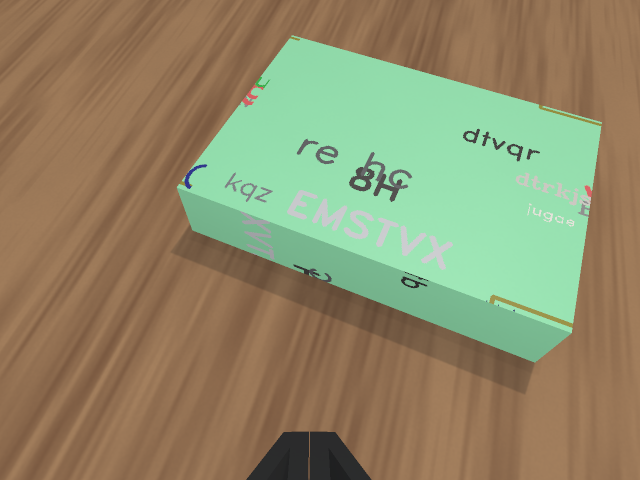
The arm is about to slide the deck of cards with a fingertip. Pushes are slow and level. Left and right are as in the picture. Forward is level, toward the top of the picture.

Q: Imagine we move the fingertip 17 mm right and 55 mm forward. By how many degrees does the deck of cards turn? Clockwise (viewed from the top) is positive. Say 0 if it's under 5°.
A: 0

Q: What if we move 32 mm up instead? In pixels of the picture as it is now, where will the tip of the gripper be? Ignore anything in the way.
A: (309, 404)

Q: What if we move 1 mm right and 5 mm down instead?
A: (315, 448)
